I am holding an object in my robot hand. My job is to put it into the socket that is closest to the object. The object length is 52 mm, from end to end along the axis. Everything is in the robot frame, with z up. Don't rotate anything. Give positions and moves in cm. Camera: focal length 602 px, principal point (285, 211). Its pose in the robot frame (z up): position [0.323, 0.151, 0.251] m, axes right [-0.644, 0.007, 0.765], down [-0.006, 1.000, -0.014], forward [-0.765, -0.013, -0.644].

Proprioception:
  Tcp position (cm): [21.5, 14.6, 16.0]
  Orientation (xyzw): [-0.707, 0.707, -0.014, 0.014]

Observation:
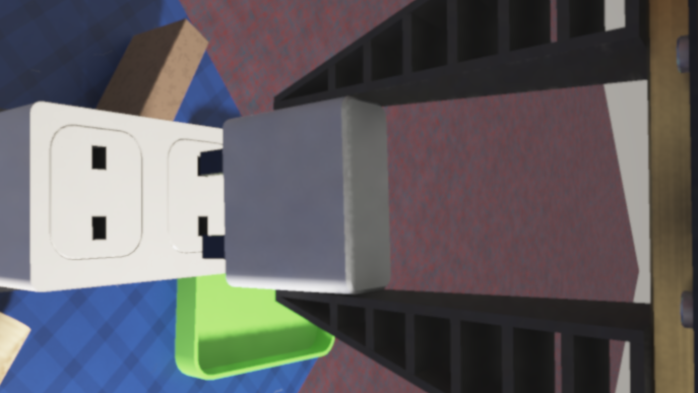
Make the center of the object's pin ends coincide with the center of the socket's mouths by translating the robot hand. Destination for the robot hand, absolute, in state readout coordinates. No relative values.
[21.7, 14.1, 11.4]

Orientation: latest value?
[-0.707, 0.707, -0.014, 0.014]
